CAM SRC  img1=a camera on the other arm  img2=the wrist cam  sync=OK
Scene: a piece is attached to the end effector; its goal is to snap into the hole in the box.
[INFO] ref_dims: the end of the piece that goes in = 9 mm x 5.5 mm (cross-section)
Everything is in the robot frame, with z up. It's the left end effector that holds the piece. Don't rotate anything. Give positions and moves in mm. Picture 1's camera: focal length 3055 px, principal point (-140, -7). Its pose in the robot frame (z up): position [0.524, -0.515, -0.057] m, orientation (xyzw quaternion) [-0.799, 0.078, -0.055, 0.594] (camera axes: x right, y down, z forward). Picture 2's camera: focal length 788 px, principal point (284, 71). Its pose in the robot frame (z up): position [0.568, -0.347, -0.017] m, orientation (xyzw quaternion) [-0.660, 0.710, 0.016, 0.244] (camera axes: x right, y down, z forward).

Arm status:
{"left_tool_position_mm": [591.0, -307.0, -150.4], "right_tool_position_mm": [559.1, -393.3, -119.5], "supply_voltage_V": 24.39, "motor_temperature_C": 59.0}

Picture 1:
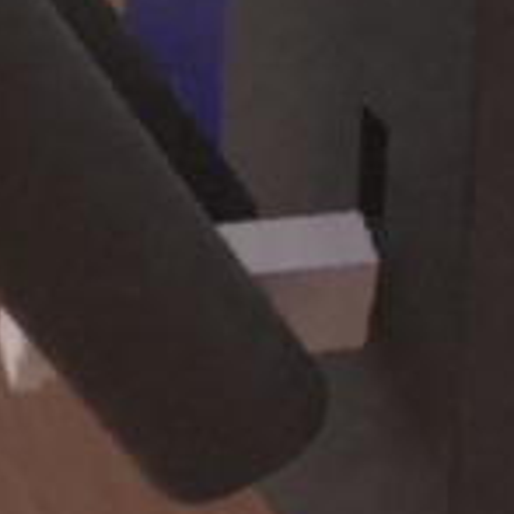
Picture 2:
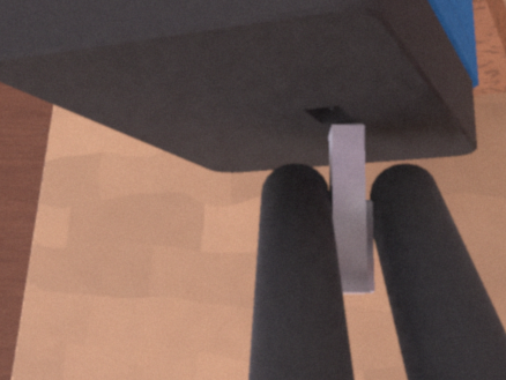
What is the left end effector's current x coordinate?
591.0
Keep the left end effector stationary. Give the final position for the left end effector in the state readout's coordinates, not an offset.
[591.0, -307.0, -150.4]
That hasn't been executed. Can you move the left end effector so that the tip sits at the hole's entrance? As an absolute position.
[591.3, -306.8, -141.9]
